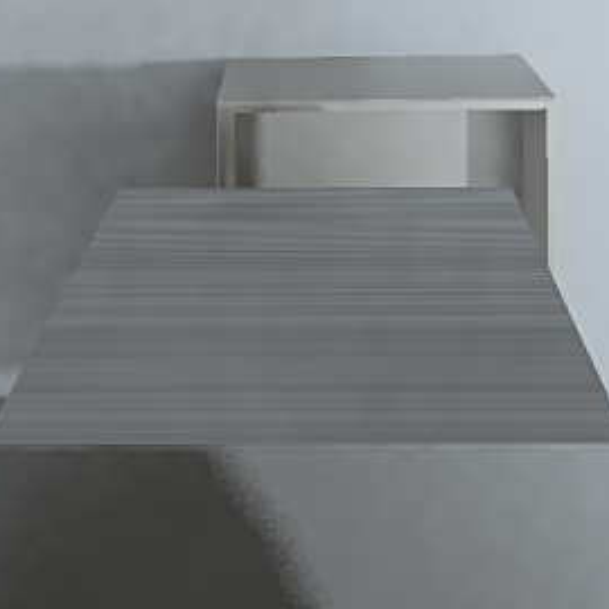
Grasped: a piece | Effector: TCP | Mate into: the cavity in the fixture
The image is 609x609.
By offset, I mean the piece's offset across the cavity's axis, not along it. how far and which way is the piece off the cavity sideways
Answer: 10.3 mm left

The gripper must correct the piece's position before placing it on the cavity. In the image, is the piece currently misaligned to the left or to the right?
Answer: To the left

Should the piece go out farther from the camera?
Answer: Yes

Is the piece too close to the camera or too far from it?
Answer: Too close
